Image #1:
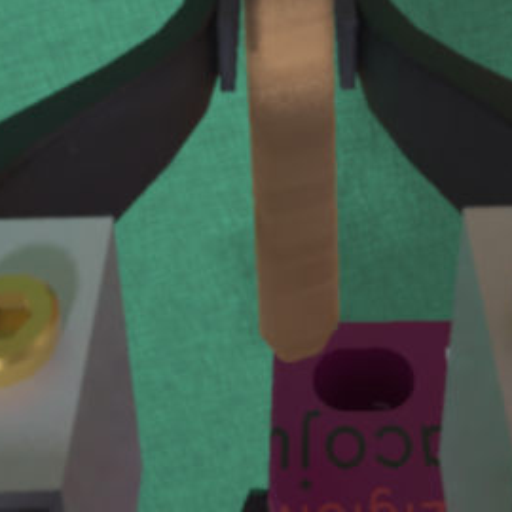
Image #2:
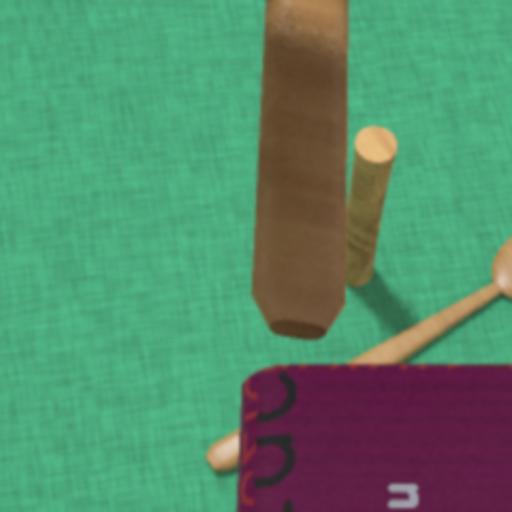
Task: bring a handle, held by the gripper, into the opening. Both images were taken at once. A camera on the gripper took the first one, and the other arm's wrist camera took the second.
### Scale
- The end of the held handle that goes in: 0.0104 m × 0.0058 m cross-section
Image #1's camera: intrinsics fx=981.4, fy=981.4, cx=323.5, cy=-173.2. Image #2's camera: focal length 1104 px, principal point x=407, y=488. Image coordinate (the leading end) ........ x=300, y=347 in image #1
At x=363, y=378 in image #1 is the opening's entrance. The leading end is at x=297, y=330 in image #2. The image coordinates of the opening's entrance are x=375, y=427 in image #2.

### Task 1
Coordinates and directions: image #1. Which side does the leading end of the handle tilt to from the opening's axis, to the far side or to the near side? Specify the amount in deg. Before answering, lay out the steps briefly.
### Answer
If it were straight, the handle would be seen about 37° from end-on
It's seen about 45° from end-on
Its back end leans 45 - 37 = 8° to the far side, so its leading end points to the near side
So: 8 deg to the near side
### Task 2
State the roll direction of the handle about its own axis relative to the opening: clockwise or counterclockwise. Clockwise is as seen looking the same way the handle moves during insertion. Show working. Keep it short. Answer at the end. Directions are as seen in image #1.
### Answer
Across its leading end, its midline runs from x=277, y=354 to x=322, y=340
Matched to the opening, that would run from x=276, y=348 to x=324, y=347
So it's rolled about 20° counterclockwise
So: Counterclockwise
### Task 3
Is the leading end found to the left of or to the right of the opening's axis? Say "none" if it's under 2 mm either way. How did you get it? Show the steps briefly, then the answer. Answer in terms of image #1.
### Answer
Leading end at x=300, y=347, opening at x=363, y=378
Gap along the axis ≈ 10.0 mm
Pushed straight in, it lands at x=301, y=399
Its miss has a component of 61.9 px left
Scale that way ≈ 7.45 px/mm
Offset = 61.9 / 7.45 = 8.3 mm
So: Left
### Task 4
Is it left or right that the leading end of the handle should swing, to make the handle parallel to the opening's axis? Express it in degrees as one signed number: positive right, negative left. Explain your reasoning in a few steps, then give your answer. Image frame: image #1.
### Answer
Leading end at x=300, y=347
30 mm back along its center line: x=293, y=147
If it were straight, that would be at x=296, y=169
The difference has a component of 4.1 px left
At about 8.5 px/mm, that's 4.1 / 8.5 = 0.5 mm
Its back end leans asin(0.5 / 30) = 1° that way, so its leading end points right
So: -1
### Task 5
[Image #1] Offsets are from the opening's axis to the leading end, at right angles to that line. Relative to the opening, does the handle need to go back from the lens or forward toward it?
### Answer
Back from the lens, 3.0 mm.
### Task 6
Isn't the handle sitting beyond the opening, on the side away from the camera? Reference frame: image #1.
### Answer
No
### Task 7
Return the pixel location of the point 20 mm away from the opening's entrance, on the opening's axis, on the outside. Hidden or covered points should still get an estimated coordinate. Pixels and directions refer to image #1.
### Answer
x=365, y=272
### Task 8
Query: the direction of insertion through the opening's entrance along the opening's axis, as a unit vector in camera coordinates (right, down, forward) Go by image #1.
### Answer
[0.01, 0.91, 0.42]
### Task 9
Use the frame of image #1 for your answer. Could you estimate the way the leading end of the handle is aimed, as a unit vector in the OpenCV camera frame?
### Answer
[0.02, 0.95, 0.30]
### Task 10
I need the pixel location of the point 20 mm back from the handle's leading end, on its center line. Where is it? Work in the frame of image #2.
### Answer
x=302, y=179
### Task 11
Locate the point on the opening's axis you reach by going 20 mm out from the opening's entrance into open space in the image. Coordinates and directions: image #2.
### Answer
x=377, y=258
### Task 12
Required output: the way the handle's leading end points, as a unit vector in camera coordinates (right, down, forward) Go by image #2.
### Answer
[0.01, 0.92, -0.39]
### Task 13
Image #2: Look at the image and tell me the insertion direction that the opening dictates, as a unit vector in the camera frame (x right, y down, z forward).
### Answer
[0.00, 0.96, -0.27]
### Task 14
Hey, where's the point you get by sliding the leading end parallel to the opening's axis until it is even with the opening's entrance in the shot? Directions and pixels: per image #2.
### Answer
x=295, y=418
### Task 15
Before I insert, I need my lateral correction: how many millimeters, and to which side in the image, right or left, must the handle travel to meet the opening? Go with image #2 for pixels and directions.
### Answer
8.5 mm, right
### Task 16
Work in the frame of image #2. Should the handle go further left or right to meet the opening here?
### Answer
right
